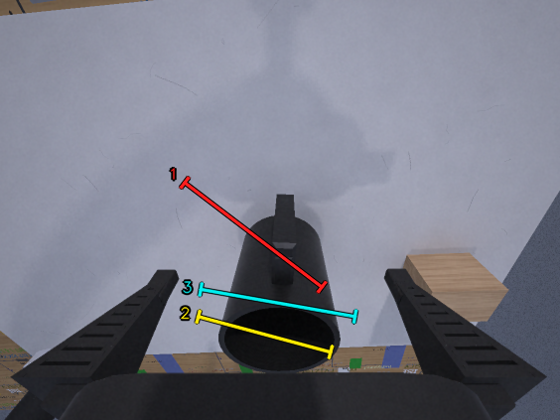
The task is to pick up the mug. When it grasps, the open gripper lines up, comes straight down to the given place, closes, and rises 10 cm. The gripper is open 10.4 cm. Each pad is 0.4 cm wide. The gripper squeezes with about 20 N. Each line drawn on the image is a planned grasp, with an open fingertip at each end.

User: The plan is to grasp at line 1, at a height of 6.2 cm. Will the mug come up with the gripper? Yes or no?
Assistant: No
